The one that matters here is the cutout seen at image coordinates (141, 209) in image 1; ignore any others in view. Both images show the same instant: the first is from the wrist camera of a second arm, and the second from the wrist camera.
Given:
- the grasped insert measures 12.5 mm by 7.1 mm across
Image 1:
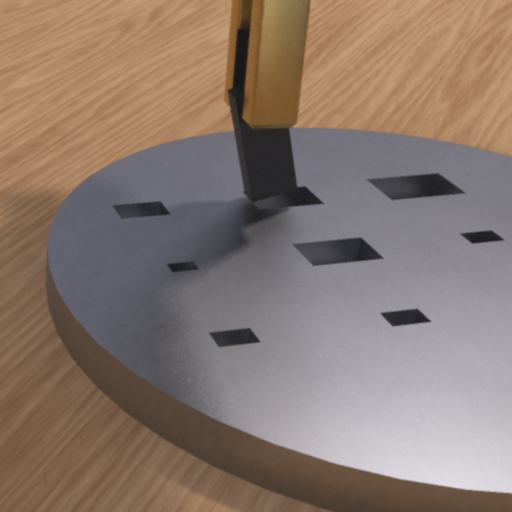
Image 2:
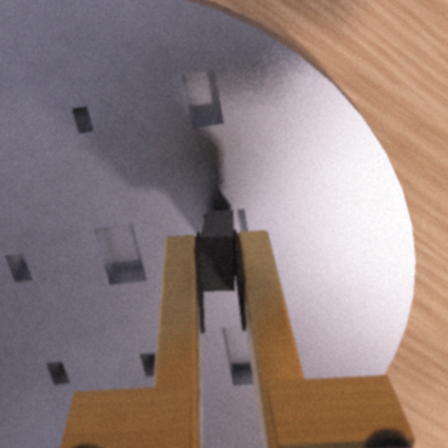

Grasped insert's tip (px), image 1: (270, 190)
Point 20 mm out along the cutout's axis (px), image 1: (146, 138)
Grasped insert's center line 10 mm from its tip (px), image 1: (265, 157)
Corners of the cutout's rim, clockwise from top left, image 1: (112, 205), (160, 201), (170, 214), (121, 218)
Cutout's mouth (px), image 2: (203, 100)
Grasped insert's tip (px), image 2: (221, 233)
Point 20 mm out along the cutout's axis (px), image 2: (197, 125)
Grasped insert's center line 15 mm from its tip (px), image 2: (219, 247)
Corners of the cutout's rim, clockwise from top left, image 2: (181, 75), (214, 69), (224, 123), (192, 128)
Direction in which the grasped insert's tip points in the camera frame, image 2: [0.08, -0.22, 0.97]
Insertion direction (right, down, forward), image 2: [0.09, -0.47, 0.88]
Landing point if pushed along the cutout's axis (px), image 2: (221, 227)
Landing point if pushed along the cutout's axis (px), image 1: (269, 201)
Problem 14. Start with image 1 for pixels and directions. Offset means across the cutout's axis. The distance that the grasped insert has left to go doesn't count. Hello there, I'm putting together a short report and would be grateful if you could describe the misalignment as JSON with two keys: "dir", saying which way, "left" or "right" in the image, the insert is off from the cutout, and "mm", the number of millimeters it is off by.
{"dir": "right", "mm": 33.1}
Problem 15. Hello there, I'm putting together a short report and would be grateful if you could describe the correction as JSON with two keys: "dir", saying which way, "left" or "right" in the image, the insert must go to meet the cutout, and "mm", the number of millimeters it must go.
{"dir": "left", "mm": 33.1}
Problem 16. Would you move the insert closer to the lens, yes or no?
Yes
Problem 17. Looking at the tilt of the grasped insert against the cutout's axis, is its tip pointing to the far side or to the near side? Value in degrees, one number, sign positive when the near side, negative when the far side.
-3.5
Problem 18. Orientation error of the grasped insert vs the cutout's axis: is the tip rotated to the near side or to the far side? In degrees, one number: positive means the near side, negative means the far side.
-3.5
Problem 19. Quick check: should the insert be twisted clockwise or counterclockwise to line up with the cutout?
counterclockwise
